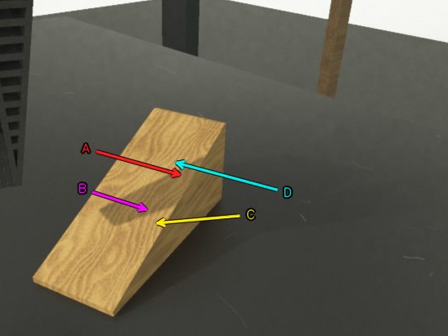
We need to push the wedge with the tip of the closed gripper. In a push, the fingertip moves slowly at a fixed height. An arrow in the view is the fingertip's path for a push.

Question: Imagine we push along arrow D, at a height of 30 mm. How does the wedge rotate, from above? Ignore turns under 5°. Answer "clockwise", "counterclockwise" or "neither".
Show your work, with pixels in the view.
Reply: The push goes from (276, 189) to (176, 162).
In the view, it goes mostly left.
The center of mass is at (155, 194). Projected to the push's height, it's at (154, 172).
The push's line passes above the center of mass.
Pushing left, above the center of mass, turns it counterclockwise.
Answer: counterclockwise
